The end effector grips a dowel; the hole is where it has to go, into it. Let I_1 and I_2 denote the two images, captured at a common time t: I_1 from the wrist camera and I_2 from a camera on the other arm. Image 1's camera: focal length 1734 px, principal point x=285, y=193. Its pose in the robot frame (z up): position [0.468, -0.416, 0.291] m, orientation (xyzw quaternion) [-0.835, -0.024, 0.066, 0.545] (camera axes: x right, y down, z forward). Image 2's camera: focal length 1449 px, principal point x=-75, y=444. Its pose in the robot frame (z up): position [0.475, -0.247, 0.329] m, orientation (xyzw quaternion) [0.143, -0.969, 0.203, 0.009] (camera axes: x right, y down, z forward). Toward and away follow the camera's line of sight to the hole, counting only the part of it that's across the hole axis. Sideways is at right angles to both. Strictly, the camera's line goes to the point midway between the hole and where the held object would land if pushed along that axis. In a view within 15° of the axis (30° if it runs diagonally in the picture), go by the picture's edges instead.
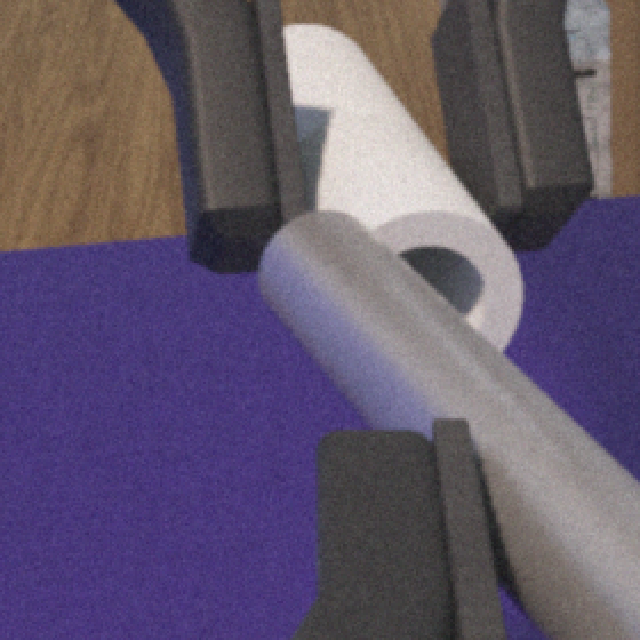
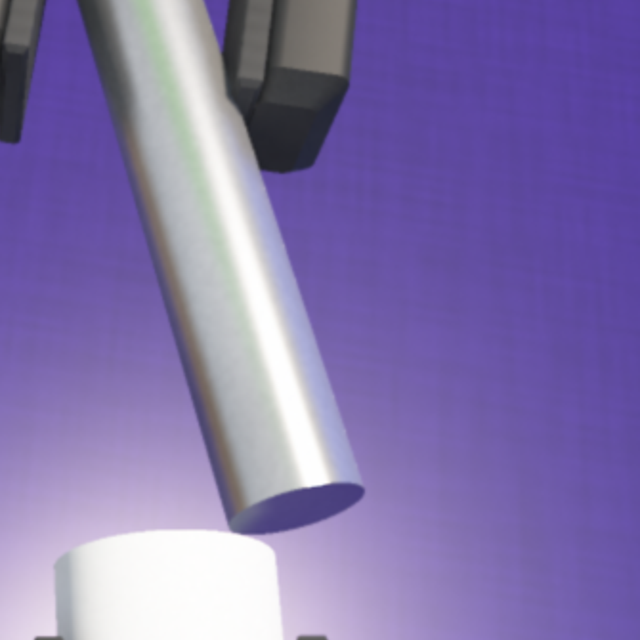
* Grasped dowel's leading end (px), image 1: x=319, y=269
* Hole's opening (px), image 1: x=424, y=305
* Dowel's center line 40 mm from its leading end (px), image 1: x=566, y=532
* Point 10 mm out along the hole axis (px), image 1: x=455, y=358
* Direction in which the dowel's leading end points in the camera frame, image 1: [-0.35, -0.35, 0.87]
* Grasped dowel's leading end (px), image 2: x=296, y=509
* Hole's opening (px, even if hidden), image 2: x=163, y=564
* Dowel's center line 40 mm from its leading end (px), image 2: x=161, y=73
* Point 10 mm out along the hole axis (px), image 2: x=155, y=443
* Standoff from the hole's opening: 2.7 mm
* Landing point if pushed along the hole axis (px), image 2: x=299, y=544
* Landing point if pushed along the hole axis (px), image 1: x=313, y=256
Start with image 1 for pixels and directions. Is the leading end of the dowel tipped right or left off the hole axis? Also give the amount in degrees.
Left, 9 deg
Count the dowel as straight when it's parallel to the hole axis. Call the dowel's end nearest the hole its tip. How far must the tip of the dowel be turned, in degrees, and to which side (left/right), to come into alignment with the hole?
9 degrees, right
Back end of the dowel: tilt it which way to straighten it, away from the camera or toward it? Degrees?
Toward the camera, 6°
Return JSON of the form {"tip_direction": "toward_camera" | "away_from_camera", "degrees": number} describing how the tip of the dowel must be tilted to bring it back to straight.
{"tip_direction": "away_from_camera", "degrees": 6}
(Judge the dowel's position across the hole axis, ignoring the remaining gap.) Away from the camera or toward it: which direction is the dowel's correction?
Away from the camera.
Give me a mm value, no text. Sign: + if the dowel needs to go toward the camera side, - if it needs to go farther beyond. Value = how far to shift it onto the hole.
-8.6
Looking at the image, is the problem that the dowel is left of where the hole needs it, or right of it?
It's left of it.
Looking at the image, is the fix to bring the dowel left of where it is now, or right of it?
The fix is to bring it right.
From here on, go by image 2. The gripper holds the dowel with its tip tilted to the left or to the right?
The tip is tilted to the right.
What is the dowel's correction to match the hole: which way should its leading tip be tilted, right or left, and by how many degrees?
Left, 11 degrees
